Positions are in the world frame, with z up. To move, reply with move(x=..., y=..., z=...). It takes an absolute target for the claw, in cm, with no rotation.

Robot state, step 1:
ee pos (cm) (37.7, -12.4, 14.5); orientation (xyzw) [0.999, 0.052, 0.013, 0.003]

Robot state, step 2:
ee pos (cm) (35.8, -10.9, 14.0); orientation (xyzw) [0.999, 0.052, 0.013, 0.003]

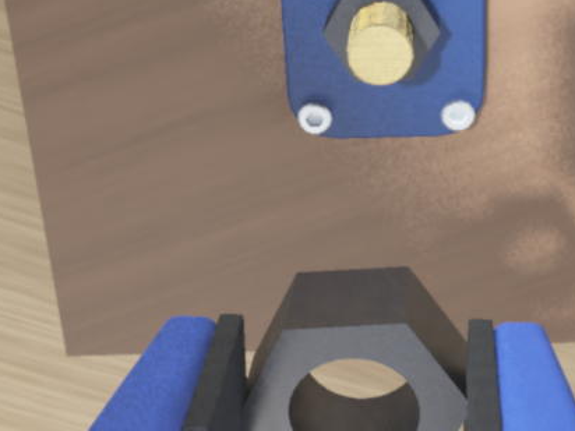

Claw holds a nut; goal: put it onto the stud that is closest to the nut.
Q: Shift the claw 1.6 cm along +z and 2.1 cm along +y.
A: move(x=35.8, y=-8.8, z=15.6)

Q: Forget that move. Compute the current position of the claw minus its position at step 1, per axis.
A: (-1.9, 1.5, -0.5)
